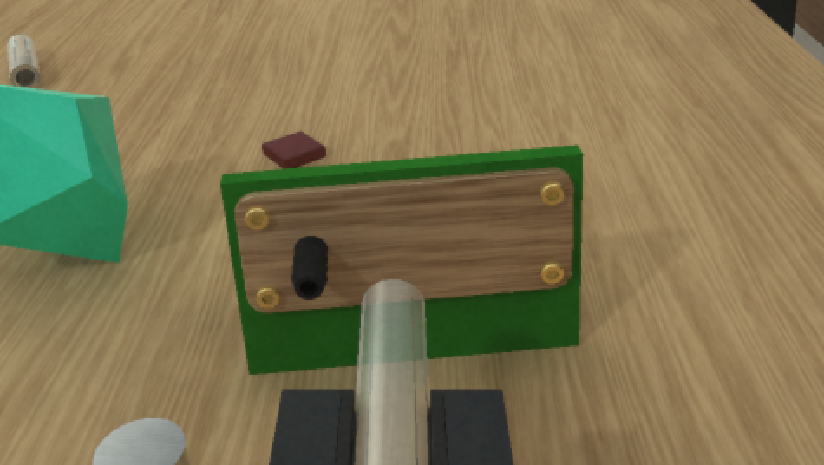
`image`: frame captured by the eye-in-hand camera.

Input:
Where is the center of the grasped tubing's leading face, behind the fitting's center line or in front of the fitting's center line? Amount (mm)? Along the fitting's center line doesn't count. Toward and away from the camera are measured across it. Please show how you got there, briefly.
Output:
Leading end at x=393, y=304, fitting at x=309, y=288
Gap along the axis ≈ 12.3 mm
Pushed straight on, it lands at x=390, y=272
Its miss has a component of 13.2 px toward the viewer
Scale that way ≈ 3.72 px/mm
Offset = 13.2 / 3.72 = 3.5 mm
So: in front, 3.5 mm
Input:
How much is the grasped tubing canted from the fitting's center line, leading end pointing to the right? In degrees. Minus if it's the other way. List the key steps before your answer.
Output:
Leading end at x=393, y=304
30 mm back along its center line: x=392, y=402
If it were straight, that would be at x=402, y=402
The difference has a component of 10.0 px to the left
At about 5.43 px/mm, that's 10.0 / 5.43 = 1.8 mm
Its back end leans asin(1.8 / 30) = 3° that way, so its leading end points to the right
So: 3
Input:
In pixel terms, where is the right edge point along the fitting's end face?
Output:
x=323, y=287
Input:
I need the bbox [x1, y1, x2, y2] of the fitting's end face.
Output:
[294, 276, 323, 300]
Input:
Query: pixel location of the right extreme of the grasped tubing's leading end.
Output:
x=424, y=305
